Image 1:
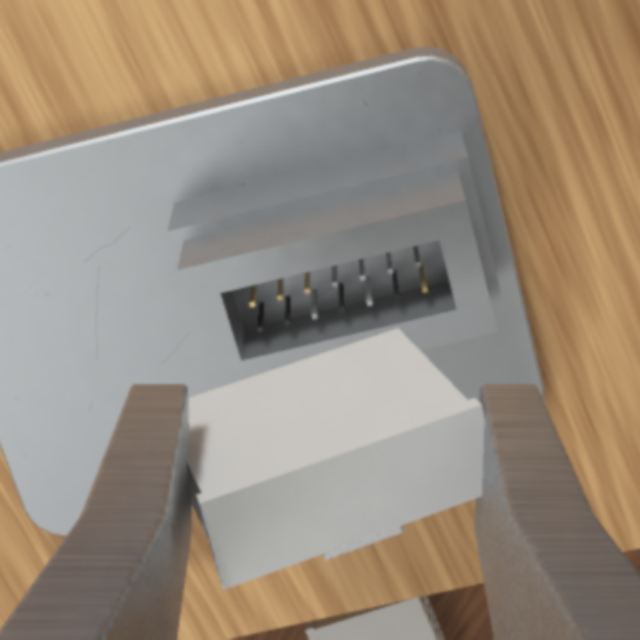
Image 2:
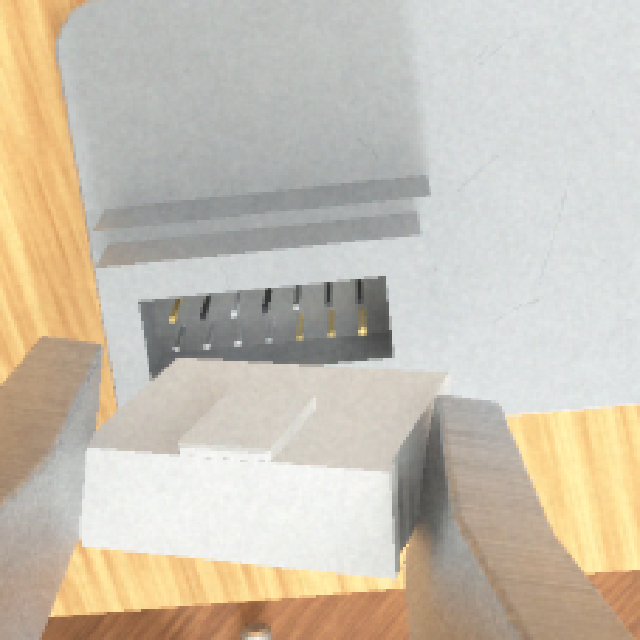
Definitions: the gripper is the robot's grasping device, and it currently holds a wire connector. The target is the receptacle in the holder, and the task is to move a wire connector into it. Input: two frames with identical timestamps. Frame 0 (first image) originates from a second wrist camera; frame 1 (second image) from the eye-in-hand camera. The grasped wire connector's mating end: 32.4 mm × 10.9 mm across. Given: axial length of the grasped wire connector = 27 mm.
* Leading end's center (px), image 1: (289, 403)
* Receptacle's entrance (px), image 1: (338, 301)
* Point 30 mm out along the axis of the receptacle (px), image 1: (342, 398)
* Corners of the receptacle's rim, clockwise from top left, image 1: (220, 293), (439, 240), (456, 309), (241, 360)
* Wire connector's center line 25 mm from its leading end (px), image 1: (349, 489)
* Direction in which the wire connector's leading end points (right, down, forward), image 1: [-0.29, -0.27, 0.92]
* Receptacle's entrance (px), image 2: (266, 329)
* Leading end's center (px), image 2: (313, 408)
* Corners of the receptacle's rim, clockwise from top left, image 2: (138, 301), (386, 276), (393, 357), (151, 380)
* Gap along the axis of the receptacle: 28.7 mm
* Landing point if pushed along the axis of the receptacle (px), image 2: (318, 326)
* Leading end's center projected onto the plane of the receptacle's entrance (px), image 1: (292, 310)
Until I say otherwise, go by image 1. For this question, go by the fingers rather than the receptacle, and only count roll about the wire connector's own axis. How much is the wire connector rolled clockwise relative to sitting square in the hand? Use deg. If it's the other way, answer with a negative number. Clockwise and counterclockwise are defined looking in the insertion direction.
-13
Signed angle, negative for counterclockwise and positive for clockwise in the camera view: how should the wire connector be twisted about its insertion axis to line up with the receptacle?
-3°
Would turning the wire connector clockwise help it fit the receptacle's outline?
No.
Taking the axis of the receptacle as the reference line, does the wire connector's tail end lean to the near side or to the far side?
Near side
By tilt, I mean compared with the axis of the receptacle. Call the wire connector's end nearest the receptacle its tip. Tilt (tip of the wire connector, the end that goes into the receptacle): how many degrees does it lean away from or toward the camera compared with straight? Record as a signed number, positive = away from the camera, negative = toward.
4°
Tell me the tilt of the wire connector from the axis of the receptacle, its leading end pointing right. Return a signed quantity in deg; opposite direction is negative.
-17
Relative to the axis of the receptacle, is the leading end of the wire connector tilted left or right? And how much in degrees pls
Left, 17°
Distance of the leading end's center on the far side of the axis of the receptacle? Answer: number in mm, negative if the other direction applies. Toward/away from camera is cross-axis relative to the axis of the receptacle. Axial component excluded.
1.4
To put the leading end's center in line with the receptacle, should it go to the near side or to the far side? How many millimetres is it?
Near side, 1.4 mm
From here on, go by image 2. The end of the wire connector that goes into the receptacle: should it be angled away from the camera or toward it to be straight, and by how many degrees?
Away from the camera, 3°
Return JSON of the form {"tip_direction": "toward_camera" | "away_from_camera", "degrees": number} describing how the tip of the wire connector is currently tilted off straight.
{"tip_direction": "toward_camera", "degrees": 3}
